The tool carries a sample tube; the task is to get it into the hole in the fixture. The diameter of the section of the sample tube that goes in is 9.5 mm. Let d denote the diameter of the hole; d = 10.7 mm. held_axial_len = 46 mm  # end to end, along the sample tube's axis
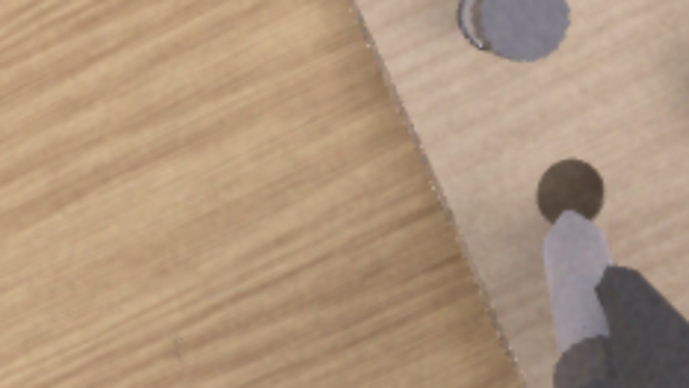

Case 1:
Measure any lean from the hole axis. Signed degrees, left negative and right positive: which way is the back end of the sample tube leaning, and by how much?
-4°

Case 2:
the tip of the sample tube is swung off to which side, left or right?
right

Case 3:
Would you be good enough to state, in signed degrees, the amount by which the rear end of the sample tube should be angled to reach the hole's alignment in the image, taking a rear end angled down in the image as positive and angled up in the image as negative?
-23°

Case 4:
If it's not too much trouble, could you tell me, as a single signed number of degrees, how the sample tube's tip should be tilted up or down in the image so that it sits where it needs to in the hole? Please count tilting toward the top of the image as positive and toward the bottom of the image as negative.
-23°

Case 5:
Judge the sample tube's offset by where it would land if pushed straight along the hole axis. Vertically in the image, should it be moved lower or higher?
Higher
